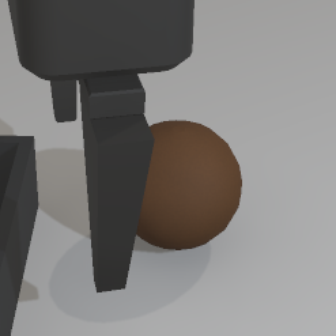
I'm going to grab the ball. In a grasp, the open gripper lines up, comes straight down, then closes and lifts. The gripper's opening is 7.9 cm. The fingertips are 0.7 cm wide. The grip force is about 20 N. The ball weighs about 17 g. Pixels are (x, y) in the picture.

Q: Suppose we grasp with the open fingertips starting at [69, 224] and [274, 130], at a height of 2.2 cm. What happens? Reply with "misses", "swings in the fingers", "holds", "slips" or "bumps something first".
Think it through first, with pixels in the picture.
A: Way in: clear.
The fingers overlap it by 1.6 cm from their tips.
Width at the pads: 3.7 cm
Once gripped, the pads press on it about 10° from head-on.
Weight: about 17 g
Center of mass: [177, 184], 0.1 cm horizontally from the middle of where it's gripped
The pads can hold that.
Answer: holds
